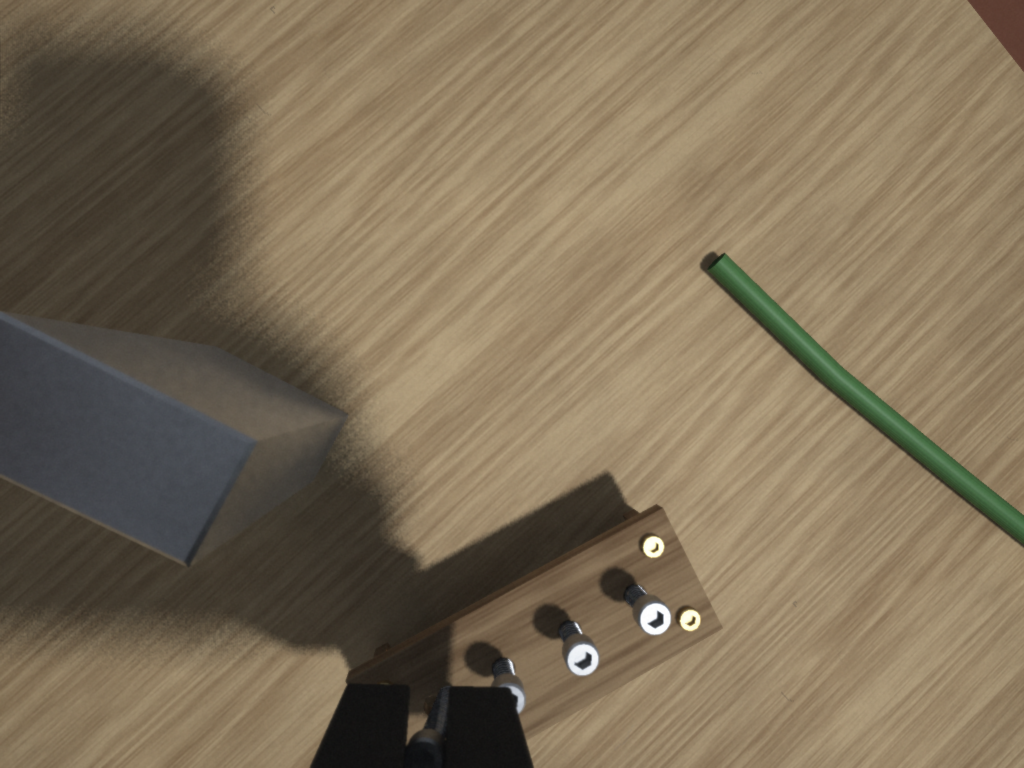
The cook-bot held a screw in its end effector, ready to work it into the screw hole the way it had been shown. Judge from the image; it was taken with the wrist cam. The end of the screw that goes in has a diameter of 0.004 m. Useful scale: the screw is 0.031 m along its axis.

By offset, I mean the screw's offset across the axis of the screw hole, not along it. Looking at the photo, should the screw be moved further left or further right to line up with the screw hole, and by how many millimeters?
Further left, 2 mm
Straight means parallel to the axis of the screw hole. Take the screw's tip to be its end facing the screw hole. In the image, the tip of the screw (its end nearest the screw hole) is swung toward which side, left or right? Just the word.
right
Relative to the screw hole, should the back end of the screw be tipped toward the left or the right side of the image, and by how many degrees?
Toward the right side, 6.6 degrees
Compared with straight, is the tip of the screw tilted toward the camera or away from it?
The tip is tilted 11.4° away from the camera.
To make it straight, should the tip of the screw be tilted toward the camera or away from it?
The tip should be tilted 11.4° toward the camera.
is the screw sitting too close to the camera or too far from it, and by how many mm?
too close to the camera, 2 mm
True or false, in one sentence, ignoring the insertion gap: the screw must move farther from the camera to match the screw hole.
True, it must move farther from the camera.
